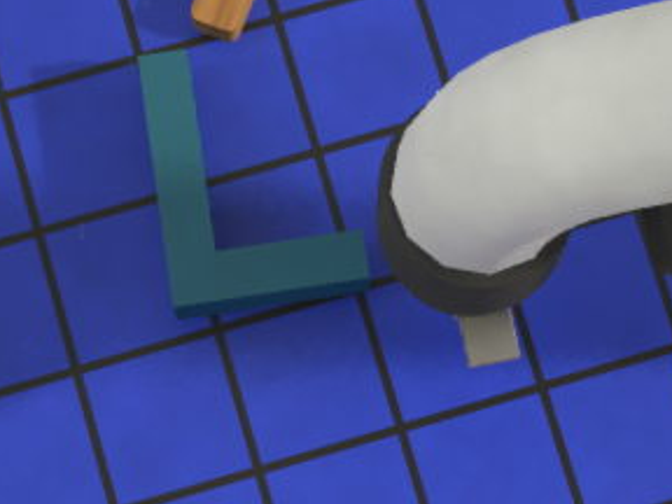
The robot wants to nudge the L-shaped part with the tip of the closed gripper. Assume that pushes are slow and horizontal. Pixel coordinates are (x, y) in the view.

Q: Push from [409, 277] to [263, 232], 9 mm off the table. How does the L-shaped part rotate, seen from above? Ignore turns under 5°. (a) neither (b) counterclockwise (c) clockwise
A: a
